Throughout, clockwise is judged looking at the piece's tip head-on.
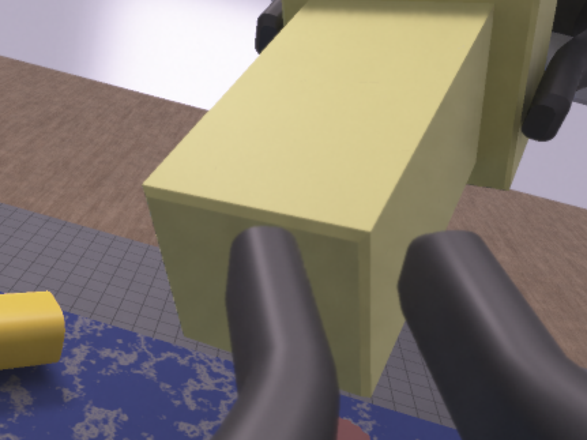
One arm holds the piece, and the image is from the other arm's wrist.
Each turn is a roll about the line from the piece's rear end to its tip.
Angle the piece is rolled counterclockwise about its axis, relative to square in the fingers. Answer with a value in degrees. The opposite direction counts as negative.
13
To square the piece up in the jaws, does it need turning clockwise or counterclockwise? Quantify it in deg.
13° clockwise
